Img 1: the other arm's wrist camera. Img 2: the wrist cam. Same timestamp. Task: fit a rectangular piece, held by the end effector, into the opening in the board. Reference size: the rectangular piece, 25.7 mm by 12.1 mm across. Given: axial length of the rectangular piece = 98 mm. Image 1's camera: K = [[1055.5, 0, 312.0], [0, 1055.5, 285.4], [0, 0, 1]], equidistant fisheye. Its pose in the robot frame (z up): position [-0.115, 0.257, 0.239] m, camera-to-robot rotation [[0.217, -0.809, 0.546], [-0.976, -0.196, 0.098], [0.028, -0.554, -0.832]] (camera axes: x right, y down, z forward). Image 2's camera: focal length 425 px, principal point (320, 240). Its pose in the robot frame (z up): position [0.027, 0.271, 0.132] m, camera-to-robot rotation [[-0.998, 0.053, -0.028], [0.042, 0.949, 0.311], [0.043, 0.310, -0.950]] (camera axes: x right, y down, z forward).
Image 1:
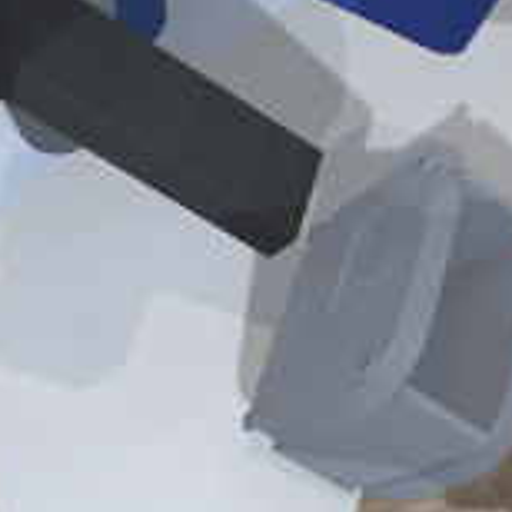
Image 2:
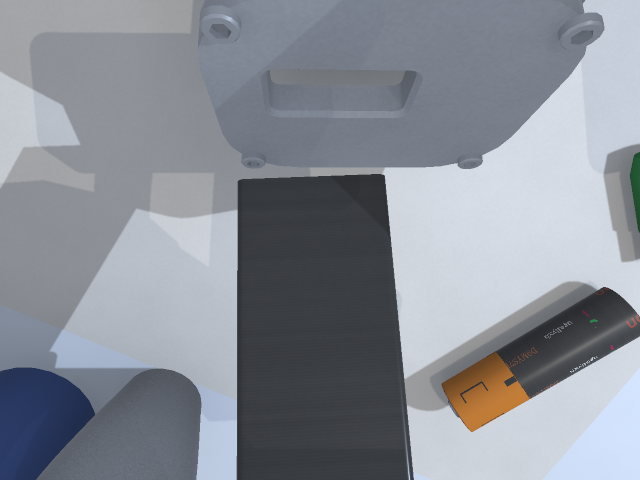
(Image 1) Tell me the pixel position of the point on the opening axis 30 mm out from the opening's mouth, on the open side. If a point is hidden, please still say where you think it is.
(251, 185)

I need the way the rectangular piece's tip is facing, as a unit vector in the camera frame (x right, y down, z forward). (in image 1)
[0.80, 0.48, 0.37]

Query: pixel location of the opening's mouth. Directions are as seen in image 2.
(339, 96)

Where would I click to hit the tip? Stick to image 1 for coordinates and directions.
(296, 204)

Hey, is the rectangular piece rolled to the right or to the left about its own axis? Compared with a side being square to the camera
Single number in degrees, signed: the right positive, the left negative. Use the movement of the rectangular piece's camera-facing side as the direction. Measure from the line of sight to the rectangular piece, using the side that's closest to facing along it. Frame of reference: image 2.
1

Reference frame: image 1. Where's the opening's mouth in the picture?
(360, 258)

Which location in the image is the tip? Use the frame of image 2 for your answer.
(311, 189)

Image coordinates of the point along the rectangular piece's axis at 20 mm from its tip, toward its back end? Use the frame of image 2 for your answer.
(316, 297)

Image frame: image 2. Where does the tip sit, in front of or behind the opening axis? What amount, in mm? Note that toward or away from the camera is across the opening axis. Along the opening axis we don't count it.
behind, 3.3 mm

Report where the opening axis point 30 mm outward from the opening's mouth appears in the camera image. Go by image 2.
(344, 250)

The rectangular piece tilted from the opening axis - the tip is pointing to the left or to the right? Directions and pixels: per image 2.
left

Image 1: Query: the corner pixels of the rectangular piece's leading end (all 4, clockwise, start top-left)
(295, 172), (324, 149), (297, 239), (267, 260)

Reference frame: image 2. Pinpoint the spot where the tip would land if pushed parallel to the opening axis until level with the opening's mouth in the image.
(310, 106)

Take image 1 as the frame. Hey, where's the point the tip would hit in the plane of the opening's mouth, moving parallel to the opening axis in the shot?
(357, 245)

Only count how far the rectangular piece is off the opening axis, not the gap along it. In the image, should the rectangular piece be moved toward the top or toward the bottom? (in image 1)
Bottom
